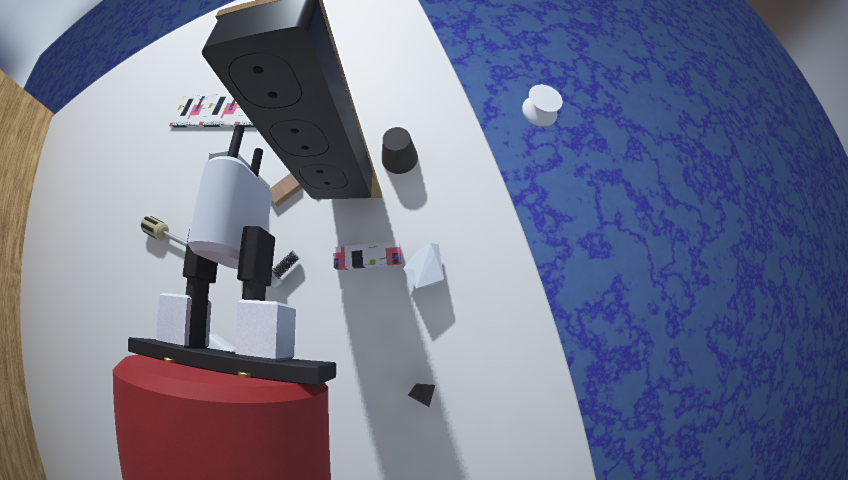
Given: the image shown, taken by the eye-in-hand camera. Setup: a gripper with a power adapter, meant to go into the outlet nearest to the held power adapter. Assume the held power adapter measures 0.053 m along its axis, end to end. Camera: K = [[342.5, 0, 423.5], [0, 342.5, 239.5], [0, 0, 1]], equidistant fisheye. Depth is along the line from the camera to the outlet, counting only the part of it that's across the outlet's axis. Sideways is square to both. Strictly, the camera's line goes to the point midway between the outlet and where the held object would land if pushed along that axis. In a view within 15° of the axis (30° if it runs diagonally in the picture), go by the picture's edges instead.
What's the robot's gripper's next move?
It's lined up and straight, so push it straight in.

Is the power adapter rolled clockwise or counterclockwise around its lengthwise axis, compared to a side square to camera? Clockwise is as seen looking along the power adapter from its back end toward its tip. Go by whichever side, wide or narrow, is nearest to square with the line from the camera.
Counterclockwise

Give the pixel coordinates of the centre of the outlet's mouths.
(265,82)

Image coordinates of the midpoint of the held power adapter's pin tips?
(250,138)

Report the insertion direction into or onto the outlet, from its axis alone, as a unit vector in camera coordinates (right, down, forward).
[0.00, -0.96, 0.27]

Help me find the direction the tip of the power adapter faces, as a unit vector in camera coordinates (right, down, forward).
[0.00, -0.96, 0.27]

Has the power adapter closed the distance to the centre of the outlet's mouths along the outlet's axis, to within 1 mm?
No

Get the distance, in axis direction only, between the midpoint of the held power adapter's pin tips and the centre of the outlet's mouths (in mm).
31.6

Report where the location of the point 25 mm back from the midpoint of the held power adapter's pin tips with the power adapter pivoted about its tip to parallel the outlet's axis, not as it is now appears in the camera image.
(238,192)

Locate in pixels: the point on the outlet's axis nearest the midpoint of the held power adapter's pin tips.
(249,138)

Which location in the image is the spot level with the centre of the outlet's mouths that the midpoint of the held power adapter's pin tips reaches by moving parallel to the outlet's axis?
(266,83)

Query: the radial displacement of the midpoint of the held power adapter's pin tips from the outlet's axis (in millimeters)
0.3
